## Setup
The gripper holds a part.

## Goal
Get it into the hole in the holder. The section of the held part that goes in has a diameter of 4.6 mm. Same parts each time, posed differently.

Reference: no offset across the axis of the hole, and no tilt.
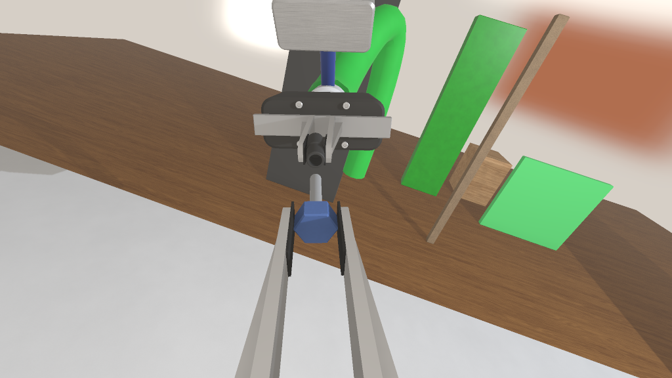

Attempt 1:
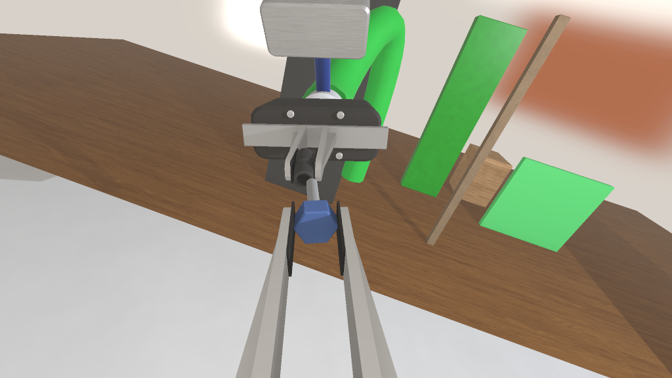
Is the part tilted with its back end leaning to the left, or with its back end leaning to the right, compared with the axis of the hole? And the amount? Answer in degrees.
right, 3°
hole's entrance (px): (303, 180)
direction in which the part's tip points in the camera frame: [-0.11, -0.49, 0.86]

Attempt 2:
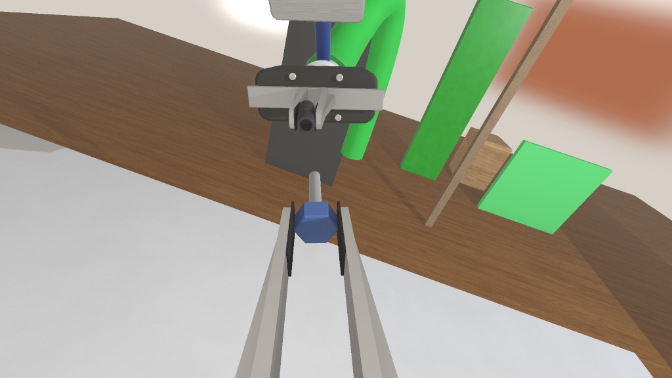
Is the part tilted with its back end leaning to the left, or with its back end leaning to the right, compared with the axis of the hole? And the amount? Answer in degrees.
right, 1°
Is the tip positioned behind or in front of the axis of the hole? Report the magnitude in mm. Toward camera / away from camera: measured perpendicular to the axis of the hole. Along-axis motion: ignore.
behind, 8.6 mm
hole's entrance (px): (305, 125)
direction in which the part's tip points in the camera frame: [-0.06, -0.61, 0.79]

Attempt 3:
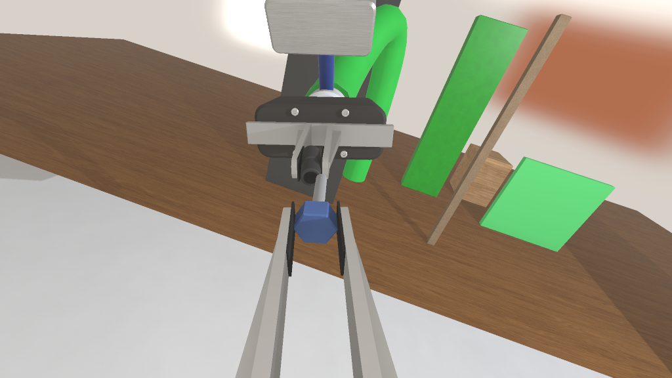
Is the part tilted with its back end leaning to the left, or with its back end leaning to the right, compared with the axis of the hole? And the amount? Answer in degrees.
left, 5°
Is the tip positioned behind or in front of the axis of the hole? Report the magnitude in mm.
in front, 0.1 mm
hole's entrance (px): (310, 177)
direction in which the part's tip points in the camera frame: [0.04, -0.57, 0.82]

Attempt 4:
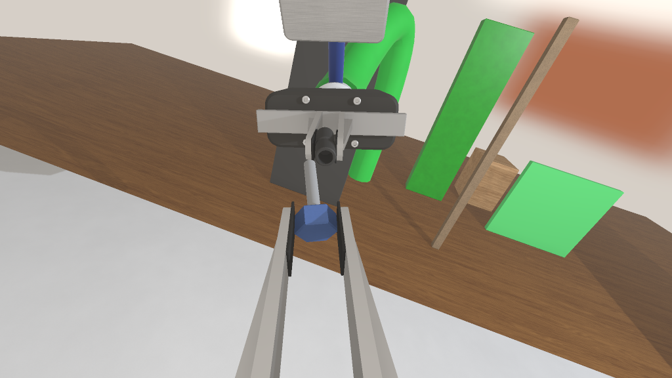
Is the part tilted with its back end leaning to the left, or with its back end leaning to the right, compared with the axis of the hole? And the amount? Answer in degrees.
right, 6°
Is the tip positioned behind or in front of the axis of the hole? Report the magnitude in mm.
behind, 1.1 mm
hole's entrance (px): (325, 157)
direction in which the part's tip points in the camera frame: [-0.12, -0.79, 0.59]

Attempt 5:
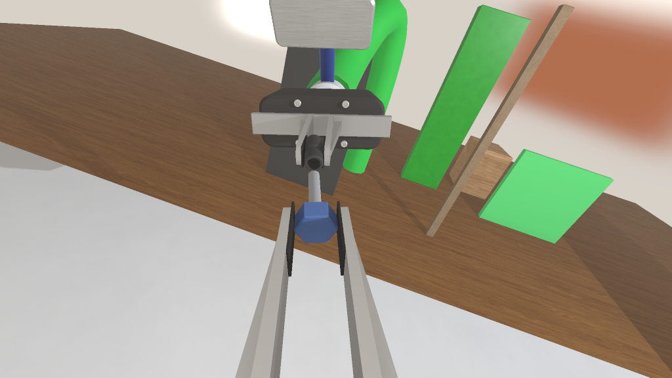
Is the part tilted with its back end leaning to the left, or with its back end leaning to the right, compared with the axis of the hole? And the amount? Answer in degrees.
right, 2°
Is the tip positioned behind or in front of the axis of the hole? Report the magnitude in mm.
in front, 2.6 mm
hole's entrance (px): (313, 164)
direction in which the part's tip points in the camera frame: [-0.07, -0.62, 0.78]

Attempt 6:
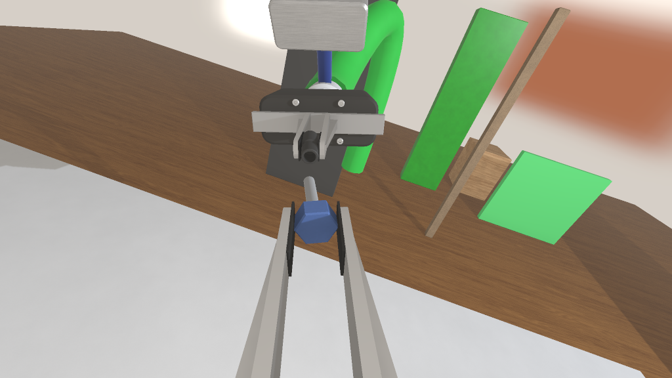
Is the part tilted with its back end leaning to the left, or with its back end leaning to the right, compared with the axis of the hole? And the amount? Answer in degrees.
right, 6°
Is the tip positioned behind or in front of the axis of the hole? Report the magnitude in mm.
in front, 2.1 mm
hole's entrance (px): (309, 156)
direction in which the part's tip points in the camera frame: [-0.15, -0.52, 0.84]

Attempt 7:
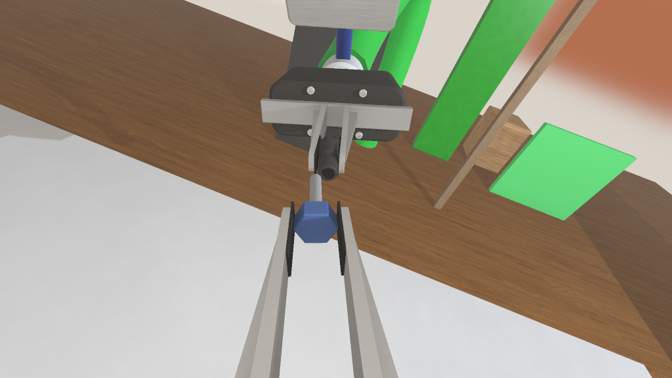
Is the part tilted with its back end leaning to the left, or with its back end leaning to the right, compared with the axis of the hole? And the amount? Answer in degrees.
right, 2°
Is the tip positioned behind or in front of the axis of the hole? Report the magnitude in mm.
behind, 0.4 mm
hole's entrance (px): (327, 174)
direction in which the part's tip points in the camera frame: [-0.05, -0.57, 0.82]
